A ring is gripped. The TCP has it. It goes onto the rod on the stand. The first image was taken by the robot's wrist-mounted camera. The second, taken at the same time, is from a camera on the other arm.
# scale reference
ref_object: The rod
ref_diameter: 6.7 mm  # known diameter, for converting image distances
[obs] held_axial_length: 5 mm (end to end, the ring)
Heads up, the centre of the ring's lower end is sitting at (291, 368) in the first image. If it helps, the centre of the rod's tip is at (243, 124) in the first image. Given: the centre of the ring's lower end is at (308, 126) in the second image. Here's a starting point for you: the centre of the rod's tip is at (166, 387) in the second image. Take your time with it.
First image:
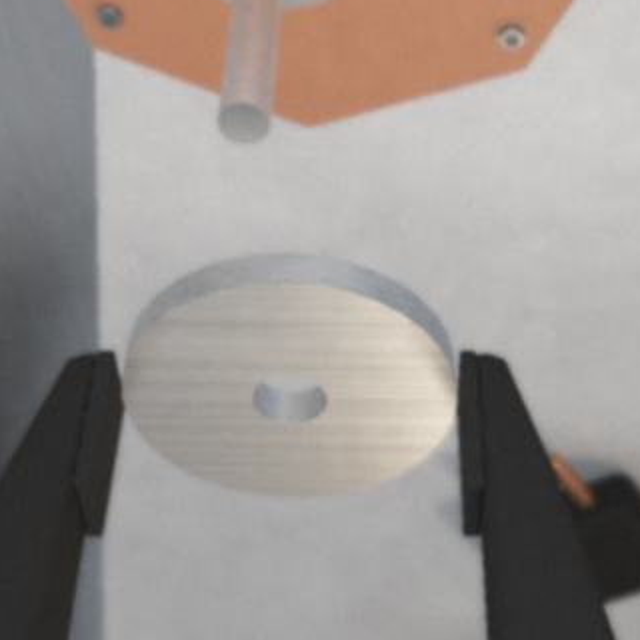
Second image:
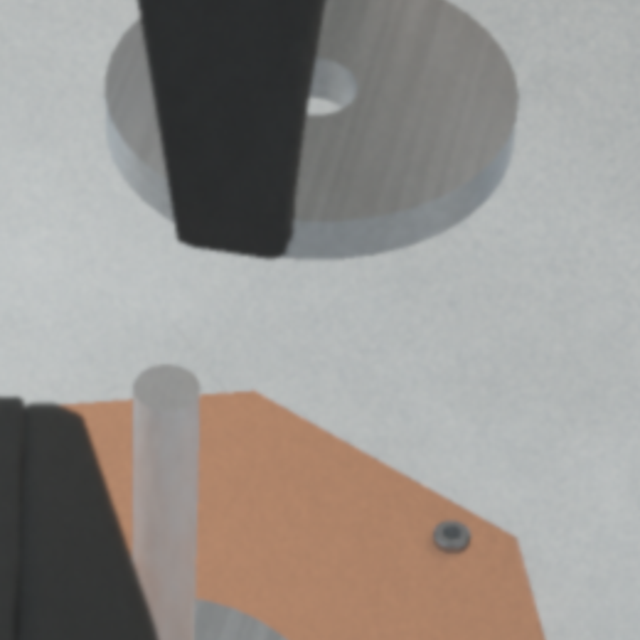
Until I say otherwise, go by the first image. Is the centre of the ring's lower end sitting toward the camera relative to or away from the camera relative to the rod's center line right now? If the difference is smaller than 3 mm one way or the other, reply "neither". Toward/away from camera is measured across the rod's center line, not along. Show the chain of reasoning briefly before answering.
The first image: leading end at (291, 368), rod at (243, 124)
The second image: leading end at (308, 126), rod at (166, 387)
Let g be the gap along the axis, d the offset away from the first image's camera, and s the offset to the right in the first image
s ≈ 8.2 mm
In the first image it looks 27.2 mm out along the axis: 0.63 g + 0.77 d - 0.03 s = 27.2
In the second image it looks 24.4 mm out along the axis: 0.71 g - 0.23 d + 0.66 s = 24.4
Solving: g = 30.3 mm, d = 10.9 mm
Answer: Away
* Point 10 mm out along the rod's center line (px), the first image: (237, 176)
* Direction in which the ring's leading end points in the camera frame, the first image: [0.00, -0.71, 0.70]
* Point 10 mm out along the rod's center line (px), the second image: (167, 314)
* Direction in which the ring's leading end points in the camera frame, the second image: [0.01, 0.75, 0.67]
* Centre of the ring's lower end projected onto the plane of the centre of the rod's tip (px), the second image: (295, 360)
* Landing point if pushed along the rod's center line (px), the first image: (302, 194)

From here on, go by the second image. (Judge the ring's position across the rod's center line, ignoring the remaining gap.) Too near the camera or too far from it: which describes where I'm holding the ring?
Too far from it.
